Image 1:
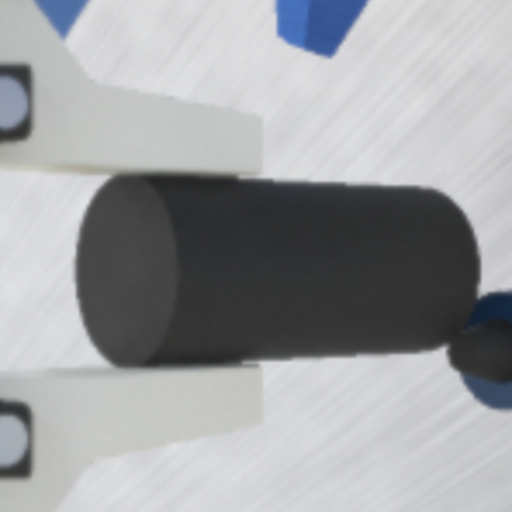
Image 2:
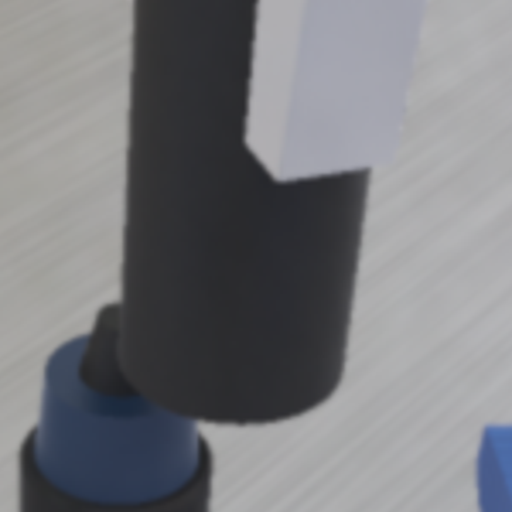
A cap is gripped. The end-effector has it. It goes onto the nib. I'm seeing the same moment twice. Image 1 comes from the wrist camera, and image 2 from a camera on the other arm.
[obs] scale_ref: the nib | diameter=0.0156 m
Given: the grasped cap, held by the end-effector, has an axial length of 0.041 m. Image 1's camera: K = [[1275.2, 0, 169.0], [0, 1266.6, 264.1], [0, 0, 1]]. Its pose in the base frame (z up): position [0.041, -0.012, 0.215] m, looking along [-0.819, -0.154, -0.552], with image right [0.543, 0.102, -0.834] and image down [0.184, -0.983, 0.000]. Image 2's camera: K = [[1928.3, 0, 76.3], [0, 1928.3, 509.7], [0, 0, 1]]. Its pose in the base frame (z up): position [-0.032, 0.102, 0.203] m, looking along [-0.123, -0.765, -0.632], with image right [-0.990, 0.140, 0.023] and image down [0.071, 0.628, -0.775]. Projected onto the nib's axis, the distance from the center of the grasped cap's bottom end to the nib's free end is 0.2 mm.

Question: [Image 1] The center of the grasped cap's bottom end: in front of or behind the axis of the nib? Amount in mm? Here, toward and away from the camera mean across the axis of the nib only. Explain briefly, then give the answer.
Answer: Image 1: leading end at (419, 269), nib at (461, 352)
Image 2: leading end at (230, 360), nib at (122, 316)
Let g be the gap along the axis, d the offset away from image 1's camera, and s the offset downward in image 1
s ≈ -9.8 mm
In image 1 it looks 4.2 mm out along the axis: 0.69 g + 0.72 d + 0.03 s = 4.2
In image 2 it looks 9.6 mm across the axis (right is positive): 0.91 d - 0.41 s = 9.6
Solving: g = 0.1 mm, d = 6.1 mm
=> 6.1 mm behind
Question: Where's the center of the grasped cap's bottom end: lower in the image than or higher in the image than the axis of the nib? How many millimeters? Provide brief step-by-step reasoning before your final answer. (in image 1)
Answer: Leading end at (419, 269), nib at (461, 352)
Gap along the axis ≈ 0.2 mm
Pushed straight on, it lands at (420, 269)
Its miss has a component of 84.2 px toward the top of the picture
Scale that way ≈ 8.58 px/mm
Offset = 84.2 / 8.58 = 9.8 mm
=> 9.8 mm higher
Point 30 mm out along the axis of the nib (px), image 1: (251, 364)
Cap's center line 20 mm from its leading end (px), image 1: (286, 270)
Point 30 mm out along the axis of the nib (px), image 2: (137, 2)
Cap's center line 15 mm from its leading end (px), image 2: (244, 210)
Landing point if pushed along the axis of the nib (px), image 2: (230, 361)
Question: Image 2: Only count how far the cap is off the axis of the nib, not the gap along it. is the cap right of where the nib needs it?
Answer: yes
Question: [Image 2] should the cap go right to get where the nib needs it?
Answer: no
